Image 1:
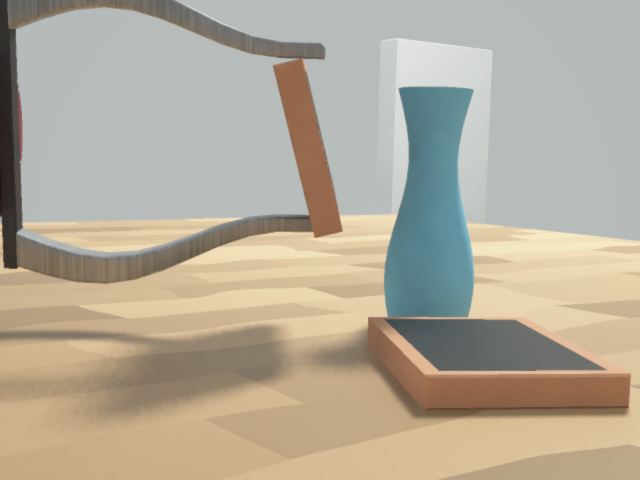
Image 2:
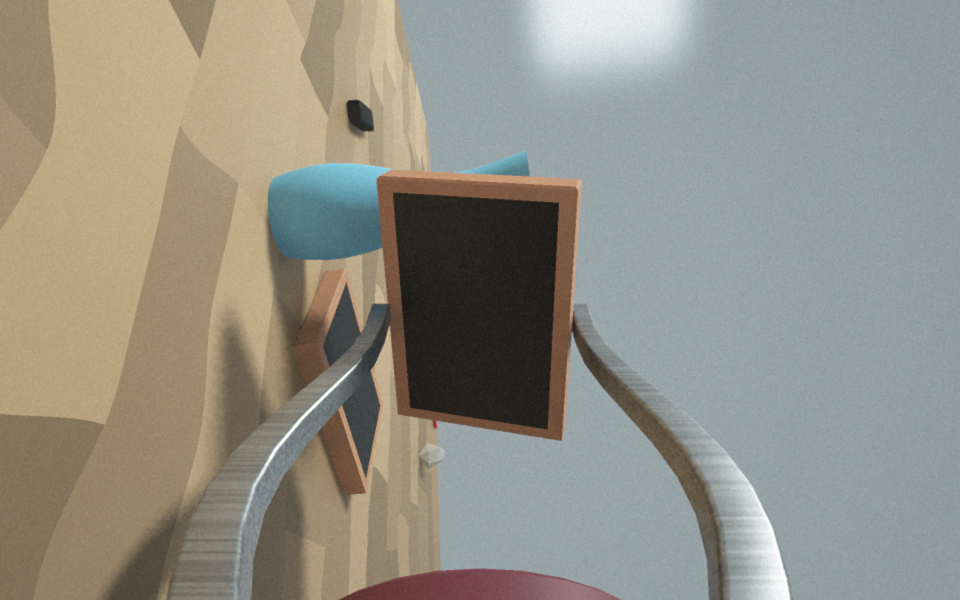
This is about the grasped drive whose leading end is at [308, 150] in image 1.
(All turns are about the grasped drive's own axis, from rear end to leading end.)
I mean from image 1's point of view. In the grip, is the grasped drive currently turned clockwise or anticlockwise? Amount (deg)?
Anticlockwise, 15°
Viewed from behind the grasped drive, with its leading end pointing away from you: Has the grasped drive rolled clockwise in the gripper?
Yes
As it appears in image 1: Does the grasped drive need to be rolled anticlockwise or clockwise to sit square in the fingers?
Clockwise
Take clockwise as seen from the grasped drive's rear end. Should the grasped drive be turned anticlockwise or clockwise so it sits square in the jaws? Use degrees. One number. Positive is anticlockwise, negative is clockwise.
15
